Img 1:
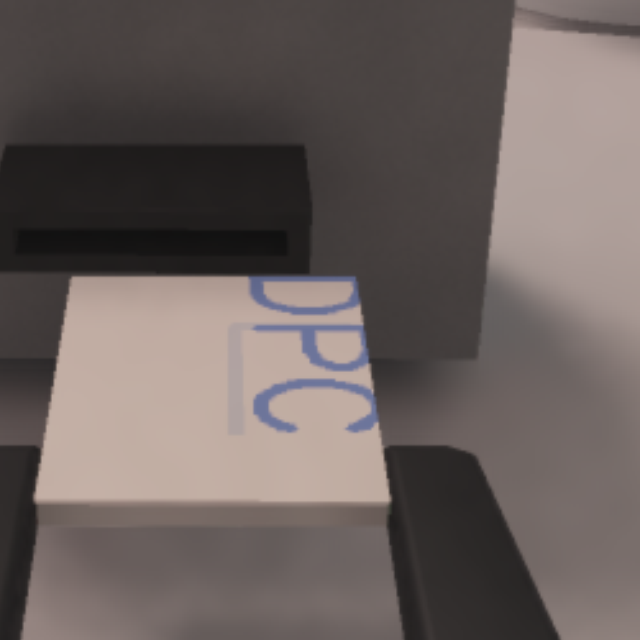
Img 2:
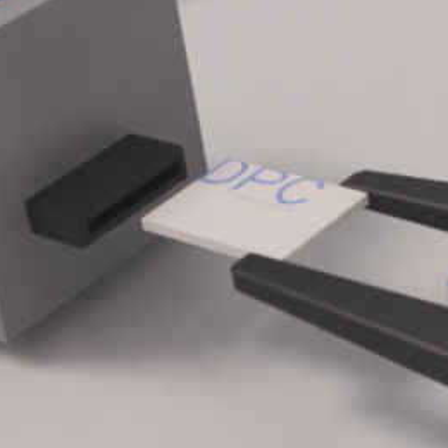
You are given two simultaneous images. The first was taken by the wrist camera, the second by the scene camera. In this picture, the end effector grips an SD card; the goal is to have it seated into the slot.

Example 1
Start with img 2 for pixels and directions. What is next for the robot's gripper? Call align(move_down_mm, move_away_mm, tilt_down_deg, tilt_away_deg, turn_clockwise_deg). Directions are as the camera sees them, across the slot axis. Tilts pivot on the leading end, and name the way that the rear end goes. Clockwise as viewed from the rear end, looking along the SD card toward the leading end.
align(3.3, -4.5, 0, 0, 0)
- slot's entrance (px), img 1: [150, 242]
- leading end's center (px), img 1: [213, 286]
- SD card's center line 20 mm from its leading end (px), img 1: [212, 416]
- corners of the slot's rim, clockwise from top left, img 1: [12, 229], [288, 230], [288, 255], [14, 254]
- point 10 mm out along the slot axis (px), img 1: [146, 297]
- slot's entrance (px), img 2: [135, 197]
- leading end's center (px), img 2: [186, 192]
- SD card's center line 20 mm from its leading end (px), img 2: [271, 216]
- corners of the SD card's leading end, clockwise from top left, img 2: [140, 218], [228, 157], [229, 167], [142, 228]
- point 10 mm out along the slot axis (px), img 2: [175, 208]
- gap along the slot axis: 7 mm
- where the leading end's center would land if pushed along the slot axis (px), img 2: [156, 184]
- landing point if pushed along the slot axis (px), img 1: [213, 245]
